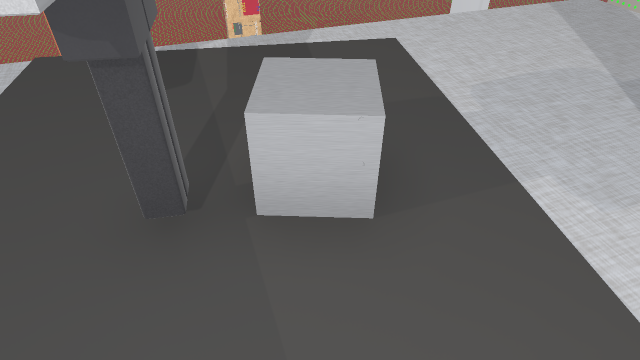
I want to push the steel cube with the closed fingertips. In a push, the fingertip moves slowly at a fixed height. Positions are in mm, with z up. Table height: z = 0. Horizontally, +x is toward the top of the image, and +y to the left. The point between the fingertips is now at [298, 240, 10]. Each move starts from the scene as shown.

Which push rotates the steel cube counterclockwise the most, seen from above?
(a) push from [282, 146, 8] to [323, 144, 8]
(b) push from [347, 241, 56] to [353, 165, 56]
(a)

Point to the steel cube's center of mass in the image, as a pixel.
[317, 135]

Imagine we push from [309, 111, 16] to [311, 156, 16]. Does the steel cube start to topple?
No.

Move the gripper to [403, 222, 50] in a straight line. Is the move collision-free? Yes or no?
Yes

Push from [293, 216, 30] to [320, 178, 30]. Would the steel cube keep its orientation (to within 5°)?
No

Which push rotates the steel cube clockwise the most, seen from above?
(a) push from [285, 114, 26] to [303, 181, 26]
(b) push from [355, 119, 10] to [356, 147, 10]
(a)

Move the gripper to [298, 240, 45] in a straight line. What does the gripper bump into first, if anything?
Nothing

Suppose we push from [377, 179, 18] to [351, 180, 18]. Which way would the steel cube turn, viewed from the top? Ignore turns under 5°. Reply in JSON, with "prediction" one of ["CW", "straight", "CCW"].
{"prediction": "CCW"}

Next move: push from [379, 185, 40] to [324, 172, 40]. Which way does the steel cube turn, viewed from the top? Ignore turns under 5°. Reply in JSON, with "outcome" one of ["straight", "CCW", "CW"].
{"outcome": "CCW"}

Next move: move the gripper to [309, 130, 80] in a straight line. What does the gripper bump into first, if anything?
The steel cube

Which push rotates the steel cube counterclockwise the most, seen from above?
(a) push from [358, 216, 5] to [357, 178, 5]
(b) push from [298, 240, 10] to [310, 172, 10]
(b)

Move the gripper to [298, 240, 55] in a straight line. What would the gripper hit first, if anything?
Nothing
